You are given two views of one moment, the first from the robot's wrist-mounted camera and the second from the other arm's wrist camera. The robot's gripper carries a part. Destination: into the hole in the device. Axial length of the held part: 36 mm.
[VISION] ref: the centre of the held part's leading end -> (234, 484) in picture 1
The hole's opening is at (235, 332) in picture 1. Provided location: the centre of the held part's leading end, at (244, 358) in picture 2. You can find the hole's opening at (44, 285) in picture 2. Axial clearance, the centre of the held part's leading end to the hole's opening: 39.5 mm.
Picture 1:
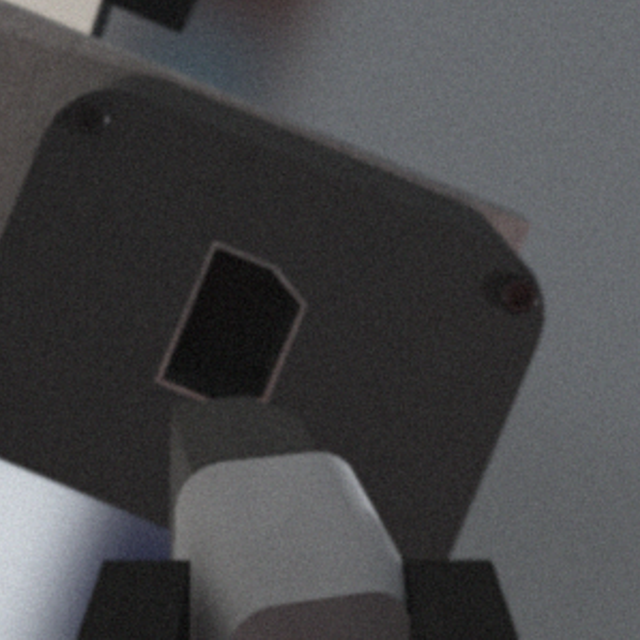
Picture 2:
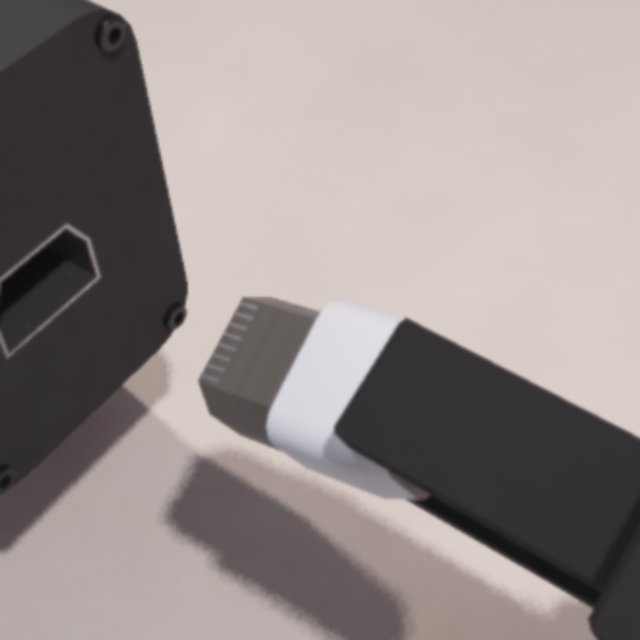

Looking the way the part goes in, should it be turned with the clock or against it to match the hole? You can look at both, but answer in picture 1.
With it
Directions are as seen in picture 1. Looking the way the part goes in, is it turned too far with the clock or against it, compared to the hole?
Against it
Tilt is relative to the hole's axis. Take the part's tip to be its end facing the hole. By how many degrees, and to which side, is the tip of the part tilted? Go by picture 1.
15° to the left
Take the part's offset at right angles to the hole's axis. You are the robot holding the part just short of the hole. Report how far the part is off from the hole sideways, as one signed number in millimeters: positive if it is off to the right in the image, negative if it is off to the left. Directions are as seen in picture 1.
+2.8 mm
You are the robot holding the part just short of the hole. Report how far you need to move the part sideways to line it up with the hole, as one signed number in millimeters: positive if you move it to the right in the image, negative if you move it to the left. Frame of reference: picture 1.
-2.8 mm
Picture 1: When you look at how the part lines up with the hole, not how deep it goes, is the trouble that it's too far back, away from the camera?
Yes
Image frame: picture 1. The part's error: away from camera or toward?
Away from the camera.
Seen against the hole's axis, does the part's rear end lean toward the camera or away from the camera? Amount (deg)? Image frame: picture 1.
Away, 4°
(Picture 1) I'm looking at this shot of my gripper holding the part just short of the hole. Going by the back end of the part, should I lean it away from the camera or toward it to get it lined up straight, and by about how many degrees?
Toward the camera, 4°
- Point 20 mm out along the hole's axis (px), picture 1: (227, 377)
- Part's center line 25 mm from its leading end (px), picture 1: (287, 628)
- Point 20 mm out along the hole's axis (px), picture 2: (134, 337)
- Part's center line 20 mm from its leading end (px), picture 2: (345, 392)
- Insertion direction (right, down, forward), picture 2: [-0.83, -0.42, 0.37]
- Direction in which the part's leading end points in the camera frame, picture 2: [-0.81, -0.23, 0.55]
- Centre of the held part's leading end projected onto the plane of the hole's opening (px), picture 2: (57, 253)
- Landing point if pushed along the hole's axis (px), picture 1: (249, 369)
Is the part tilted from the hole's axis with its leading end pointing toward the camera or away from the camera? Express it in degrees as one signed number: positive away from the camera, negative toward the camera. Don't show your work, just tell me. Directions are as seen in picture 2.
+13
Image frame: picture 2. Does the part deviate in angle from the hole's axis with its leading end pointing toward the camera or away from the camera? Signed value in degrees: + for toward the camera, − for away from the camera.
-13
